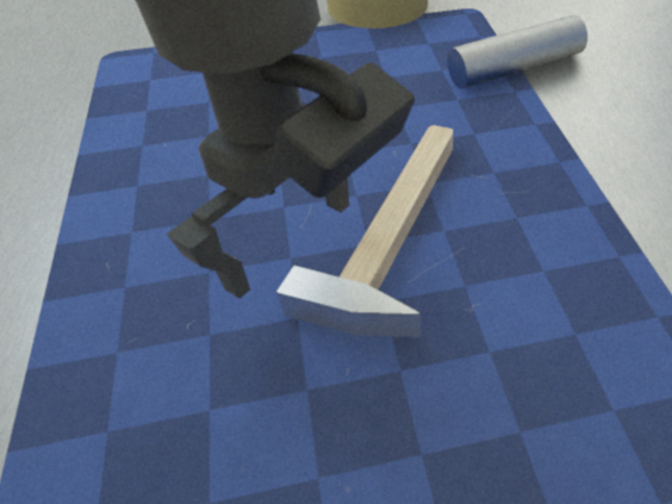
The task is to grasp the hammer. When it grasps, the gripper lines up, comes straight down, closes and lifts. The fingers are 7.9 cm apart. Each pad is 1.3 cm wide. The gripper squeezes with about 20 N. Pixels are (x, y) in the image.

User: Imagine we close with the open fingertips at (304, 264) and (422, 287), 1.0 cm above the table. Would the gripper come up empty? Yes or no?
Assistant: No
